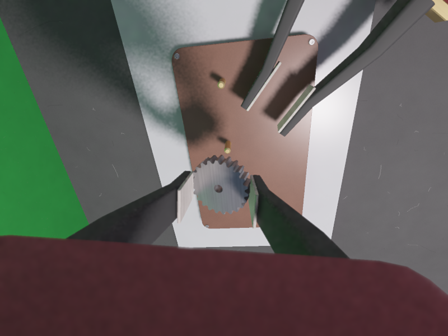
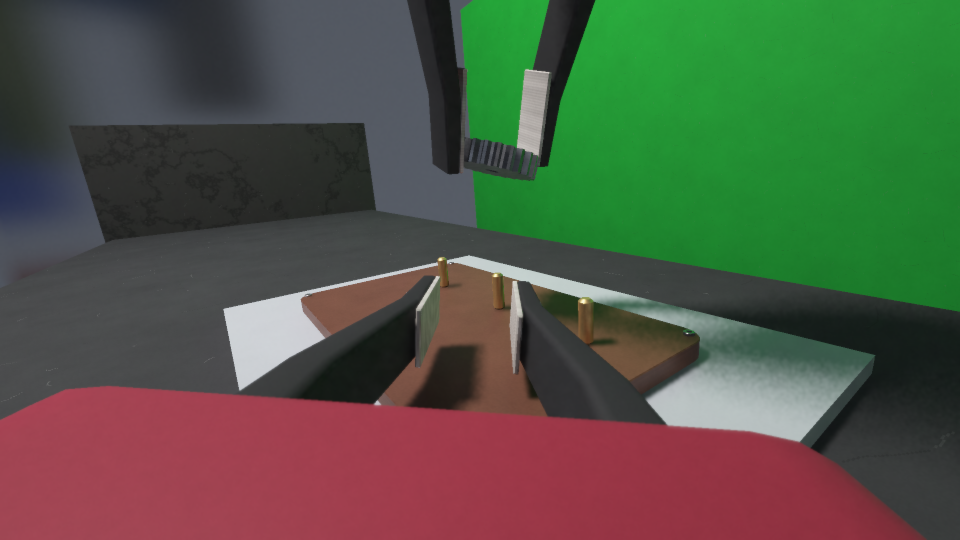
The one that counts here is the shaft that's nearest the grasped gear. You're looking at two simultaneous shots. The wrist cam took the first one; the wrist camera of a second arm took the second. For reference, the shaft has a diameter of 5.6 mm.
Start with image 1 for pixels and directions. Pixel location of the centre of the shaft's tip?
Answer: (227, 151)
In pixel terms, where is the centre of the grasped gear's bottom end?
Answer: (223, 181)
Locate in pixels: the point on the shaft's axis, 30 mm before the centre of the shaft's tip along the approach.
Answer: (225, 168)
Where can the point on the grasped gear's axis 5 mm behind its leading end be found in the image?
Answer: (220, 185)
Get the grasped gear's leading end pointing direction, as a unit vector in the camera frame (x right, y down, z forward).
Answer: [0.35, -0.42, 0.84]
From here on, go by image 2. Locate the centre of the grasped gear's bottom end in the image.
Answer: (491, 170)
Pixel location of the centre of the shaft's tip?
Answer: (497, 273)
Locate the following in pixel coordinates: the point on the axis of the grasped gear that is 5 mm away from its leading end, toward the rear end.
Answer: (494, 159)
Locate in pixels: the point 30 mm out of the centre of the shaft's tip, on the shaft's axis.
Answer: (493, 211)
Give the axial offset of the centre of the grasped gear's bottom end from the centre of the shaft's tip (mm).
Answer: 48.5 mm
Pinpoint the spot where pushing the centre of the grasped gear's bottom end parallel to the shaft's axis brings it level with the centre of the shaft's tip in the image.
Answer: (498, 273)
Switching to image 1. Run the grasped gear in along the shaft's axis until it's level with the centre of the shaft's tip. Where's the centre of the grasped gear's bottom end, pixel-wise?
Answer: (226, 151)
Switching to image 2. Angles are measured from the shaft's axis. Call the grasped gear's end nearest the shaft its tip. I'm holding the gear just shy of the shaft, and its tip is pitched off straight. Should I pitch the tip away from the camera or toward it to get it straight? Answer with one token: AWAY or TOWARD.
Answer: AWAY
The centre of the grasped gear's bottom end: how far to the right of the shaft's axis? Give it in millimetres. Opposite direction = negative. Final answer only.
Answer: 0.5
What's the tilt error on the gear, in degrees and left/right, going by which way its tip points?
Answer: 16° left
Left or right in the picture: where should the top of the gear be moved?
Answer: Left
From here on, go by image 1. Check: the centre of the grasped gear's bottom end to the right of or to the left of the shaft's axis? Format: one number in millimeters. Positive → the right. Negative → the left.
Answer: -0.6
